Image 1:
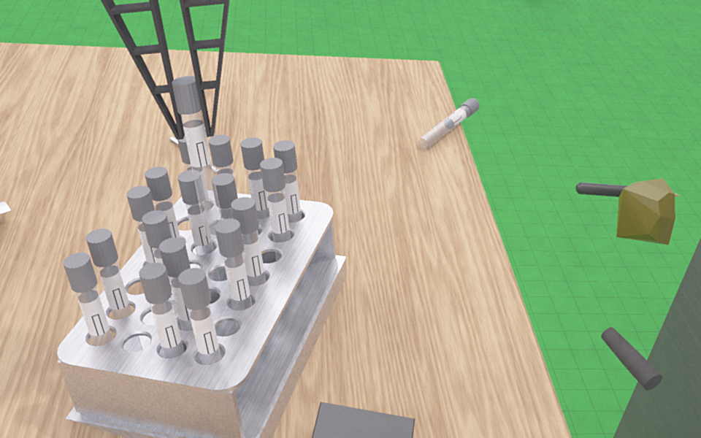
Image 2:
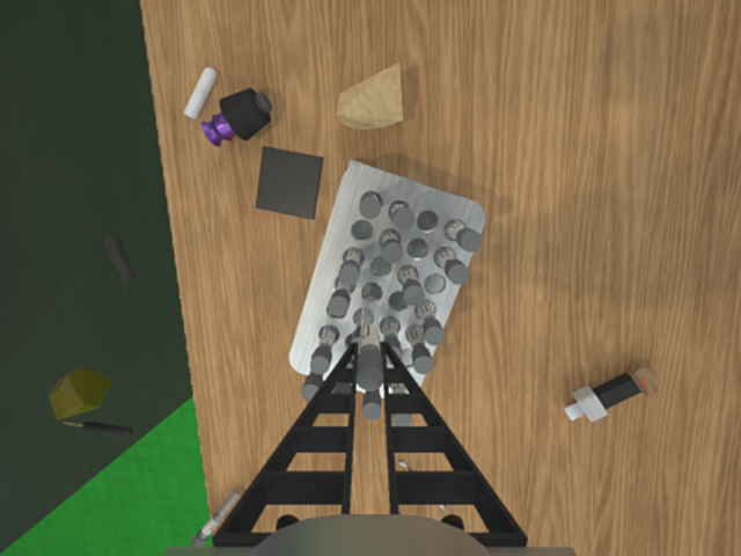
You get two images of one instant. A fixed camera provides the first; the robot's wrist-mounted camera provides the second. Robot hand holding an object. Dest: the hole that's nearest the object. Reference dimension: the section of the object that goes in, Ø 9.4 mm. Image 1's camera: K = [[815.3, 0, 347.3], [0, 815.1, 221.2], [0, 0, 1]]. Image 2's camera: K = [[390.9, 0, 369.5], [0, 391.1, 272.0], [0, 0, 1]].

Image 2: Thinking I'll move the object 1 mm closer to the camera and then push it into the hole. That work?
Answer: No. That move goes the wrong way. Swing the object's tail end 4° closer to the camera, pivoting on its tip. Shift the object 1 mm farther from the camera. Then guide it straight in.
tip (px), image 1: (215, 234)
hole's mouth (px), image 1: (221, 272)
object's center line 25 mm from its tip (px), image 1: (206, 190)
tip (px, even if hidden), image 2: (370, 302)
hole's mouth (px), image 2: (372, 293)
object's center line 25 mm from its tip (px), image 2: (370, 320)
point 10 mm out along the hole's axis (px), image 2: (371, 297)
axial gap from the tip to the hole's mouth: 25 mm
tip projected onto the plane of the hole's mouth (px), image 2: (370, 290)
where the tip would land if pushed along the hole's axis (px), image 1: (223, 274)

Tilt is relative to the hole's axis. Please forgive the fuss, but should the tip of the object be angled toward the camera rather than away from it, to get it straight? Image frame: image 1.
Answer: No

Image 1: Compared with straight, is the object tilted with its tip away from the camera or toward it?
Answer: It's tilted with its tip toward the camera.
